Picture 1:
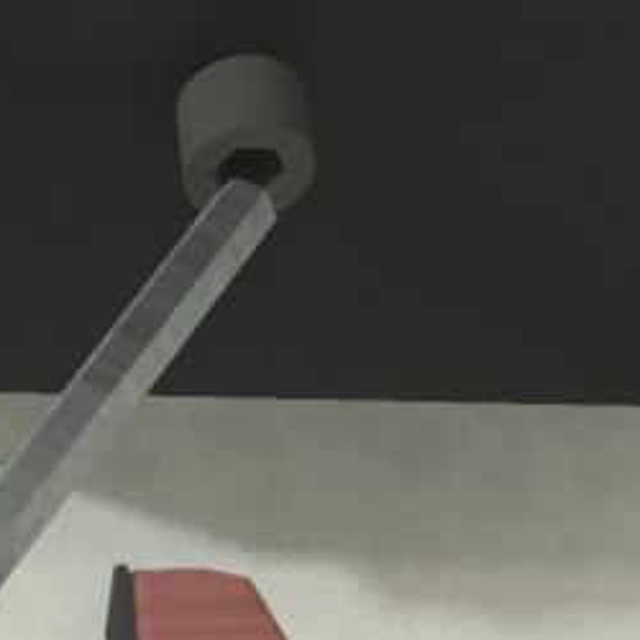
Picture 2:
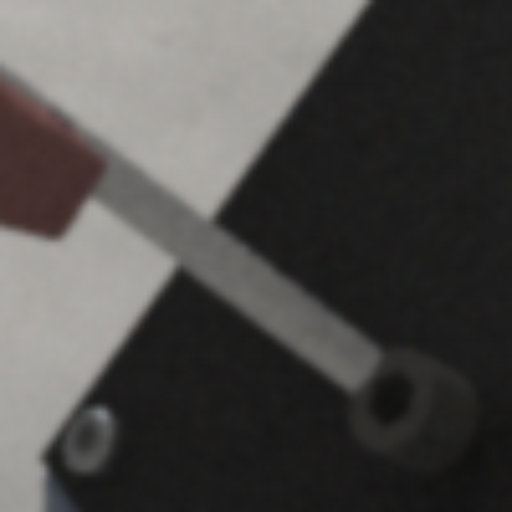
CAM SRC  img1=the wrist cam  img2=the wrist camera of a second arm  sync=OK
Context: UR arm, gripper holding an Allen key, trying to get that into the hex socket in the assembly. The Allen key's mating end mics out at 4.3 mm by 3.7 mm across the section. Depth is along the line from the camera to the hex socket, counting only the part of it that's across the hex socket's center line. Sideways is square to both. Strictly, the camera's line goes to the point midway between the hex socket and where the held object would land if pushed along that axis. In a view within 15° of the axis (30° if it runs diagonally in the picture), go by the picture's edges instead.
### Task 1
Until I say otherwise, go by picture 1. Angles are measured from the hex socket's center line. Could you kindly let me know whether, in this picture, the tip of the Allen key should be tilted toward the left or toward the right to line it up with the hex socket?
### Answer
The tip should be tilted toward the left.
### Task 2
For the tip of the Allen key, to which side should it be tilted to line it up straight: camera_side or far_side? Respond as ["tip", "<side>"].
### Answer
["tip", "camera_side"]
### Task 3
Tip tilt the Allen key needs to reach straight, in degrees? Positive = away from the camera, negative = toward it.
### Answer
-11.4°
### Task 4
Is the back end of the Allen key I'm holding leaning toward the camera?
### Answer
Yes.
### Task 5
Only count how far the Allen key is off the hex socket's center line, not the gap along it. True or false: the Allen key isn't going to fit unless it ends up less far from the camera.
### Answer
False
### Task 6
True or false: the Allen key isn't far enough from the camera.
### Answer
True
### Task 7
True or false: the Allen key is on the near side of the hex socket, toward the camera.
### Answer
True
